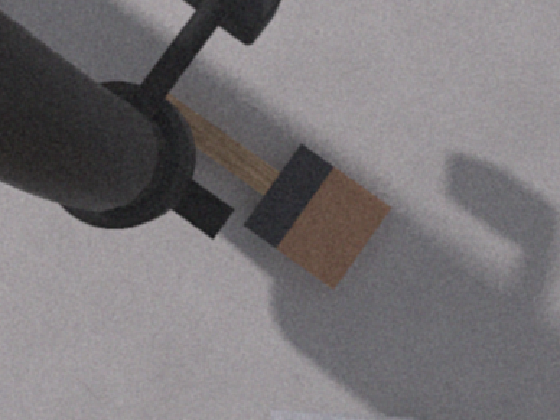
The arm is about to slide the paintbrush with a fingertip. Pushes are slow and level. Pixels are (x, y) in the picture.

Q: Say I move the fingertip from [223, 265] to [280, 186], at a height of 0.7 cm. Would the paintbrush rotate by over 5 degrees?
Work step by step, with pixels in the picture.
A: In the picture, it goes mostly up.
The center of mass is at [279, 189].
The push's line passes through the center of mass.
Pushing up, through the center of mass, slides it with almost no turn.
Answer: No.
